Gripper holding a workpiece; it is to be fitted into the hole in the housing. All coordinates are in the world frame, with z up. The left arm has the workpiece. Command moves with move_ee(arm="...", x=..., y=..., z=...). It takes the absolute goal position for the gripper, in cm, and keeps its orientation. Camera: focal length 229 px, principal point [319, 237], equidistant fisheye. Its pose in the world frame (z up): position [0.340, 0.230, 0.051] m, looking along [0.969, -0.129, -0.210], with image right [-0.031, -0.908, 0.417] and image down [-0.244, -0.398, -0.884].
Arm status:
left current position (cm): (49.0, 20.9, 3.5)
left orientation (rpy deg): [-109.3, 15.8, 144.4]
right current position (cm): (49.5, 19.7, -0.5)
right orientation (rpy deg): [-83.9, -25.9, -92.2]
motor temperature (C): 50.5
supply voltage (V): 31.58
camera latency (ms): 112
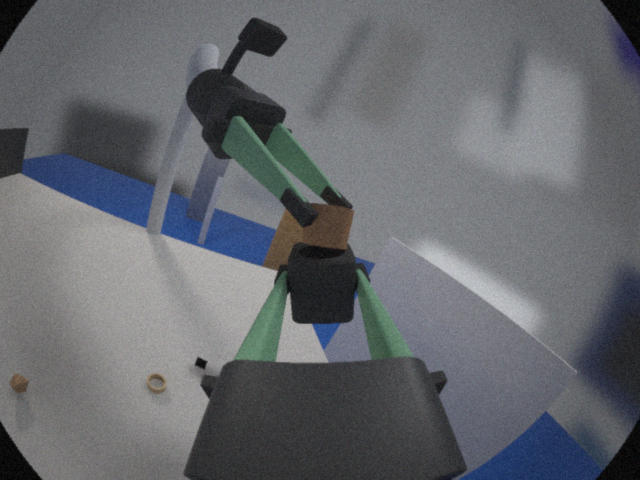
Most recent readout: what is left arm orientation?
[-109.3, 15.8, 144.4]
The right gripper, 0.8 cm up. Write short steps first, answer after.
Now at (49.5, 19.7, -0.5)
Move by (0.0, 0.0, 0.8)
x: 49.5 + 0.0 = 49.5
y: 19.7 + 0.0 = 19.7
z: -0.5 + 0.8 = 0.3
Answer: move_ee(arm="right", x=49.5, y=19.7, z=0.3)
